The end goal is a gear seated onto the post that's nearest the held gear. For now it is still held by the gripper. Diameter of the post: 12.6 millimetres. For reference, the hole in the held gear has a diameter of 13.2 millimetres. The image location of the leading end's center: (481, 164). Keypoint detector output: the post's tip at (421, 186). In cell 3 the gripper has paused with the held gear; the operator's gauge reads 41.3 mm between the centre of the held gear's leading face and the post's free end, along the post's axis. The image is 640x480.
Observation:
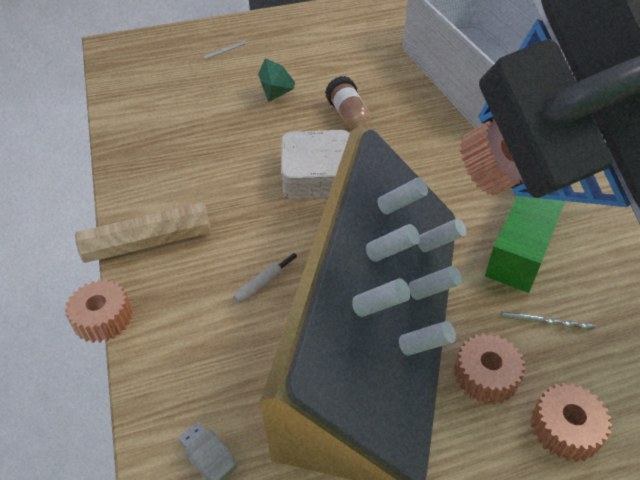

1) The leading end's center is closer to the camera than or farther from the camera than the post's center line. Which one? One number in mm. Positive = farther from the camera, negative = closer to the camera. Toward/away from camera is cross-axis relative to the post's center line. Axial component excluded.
0
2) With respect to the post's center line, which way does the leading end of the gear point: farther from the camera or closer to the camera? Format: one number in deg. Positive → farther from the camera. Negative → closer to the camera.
6
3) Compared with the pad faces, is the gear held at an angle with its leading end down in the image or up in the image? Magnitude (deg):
0 degrees
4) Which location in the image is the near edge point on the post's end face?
(417, 188)
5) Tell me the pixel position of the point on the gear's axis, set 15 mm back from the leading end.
(503, 152)
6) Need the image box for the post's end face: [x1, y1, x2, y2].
[415, 177, 427, 195]
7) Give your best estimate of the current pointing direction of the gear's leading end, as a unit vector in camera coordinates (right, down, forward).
[-0.63, 0.33, 0.70]
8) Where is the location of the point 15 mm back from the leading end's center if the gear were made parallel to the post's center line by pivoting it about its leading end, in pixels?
(504, 152)
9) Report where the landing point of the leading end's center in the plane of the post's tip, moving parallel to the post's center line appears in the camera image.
(424, 192)
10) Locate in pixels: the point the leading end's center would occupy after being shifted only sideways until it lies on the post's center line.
(478, 157)
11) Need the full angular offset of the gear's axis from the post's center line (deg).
6 degrees
